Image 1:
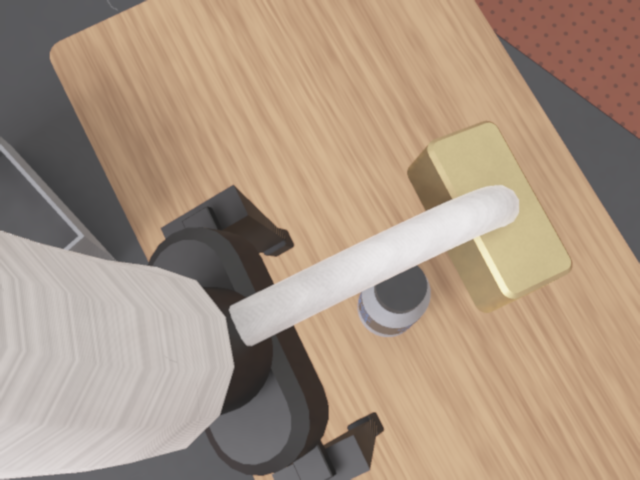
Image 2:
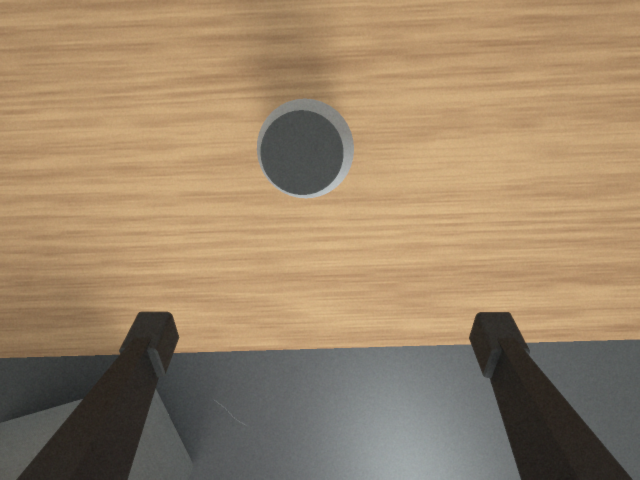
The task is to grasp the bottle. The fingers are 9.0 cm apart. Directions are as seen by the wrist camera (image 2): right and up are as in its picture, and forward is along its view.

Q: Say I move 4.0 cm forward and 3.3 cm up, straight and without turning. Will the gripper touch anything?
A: No.
